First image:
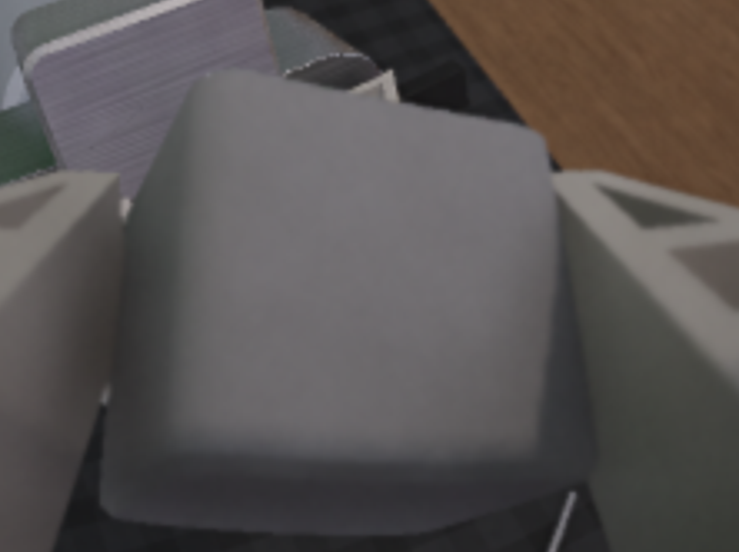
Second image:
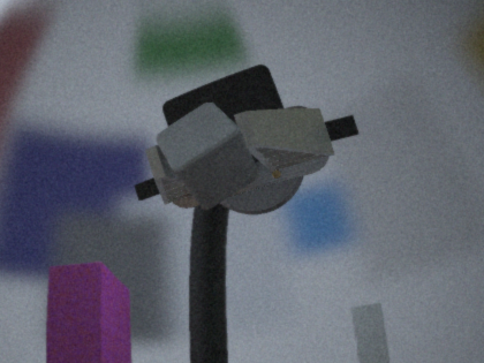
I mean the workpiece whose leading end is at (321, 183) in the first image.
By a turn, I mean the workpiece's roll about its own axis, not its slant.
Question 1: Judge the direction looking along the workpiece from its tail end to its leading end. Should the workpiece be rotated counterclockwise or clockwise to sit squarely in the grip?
counterclockwise

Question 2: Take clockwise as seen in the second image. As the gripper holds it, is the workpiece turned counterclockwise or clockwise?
counterclockwise

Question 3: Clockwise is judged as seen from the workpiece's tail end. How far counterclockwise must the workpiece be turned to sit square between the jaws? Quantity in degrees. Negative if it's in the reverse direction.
22
